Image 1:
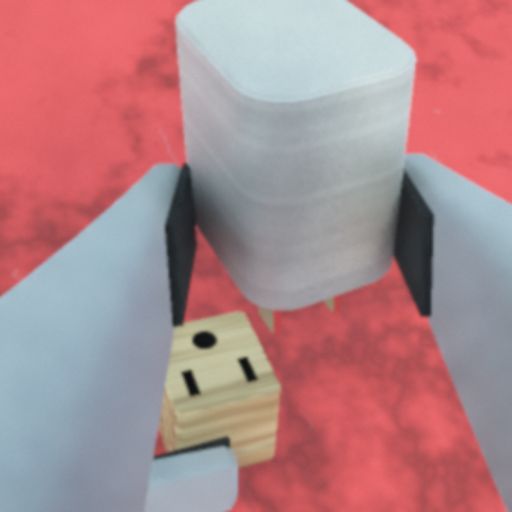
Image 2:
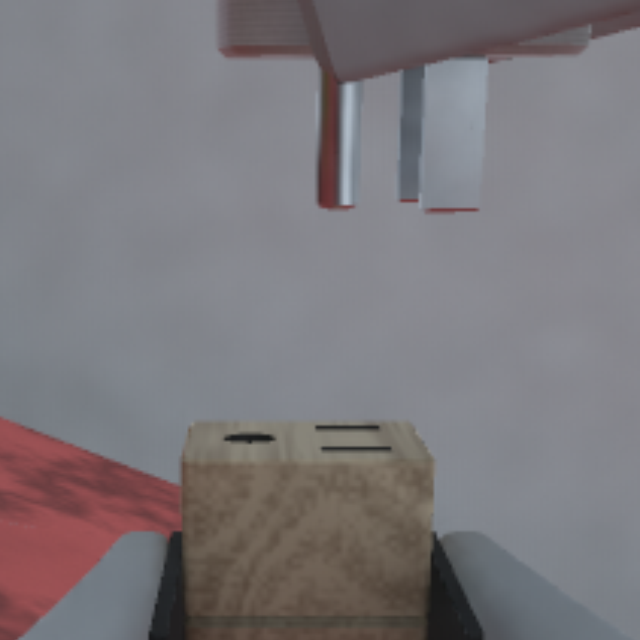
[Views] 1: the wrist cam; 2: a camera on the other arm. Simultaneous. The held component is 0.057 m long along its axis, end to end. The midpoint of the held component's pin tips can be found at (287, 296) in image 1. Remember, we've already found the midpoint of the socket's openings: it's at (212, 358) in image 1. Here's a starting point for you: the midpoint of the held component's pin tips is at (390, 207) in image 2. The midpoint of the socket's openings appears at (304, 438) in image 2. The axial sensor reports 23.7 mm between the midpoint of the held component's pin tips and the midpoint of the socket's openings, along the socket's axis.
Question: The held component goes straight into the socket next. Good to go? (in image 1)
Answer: Not yet. Swing the held component's back end 4° right, pivoting on its tip. Roll it 6° clockwise, as seen from its back end. Move the held component 14.7 mm left and 4.5 mm farther from the camera. Then guide it straight in.
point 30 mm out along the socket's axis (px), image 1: (214, 252)
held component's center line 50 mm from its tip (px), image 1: (289, 69)
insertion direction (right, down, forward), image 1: [-0.05, 0.81, 0.59]
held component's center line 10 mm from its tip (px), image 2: (393, 111)
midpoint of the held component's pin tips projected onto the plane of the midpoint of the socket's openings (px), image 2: (384, 419)
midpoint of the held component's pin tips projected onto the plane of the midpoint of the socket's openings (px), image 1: (279, 378)
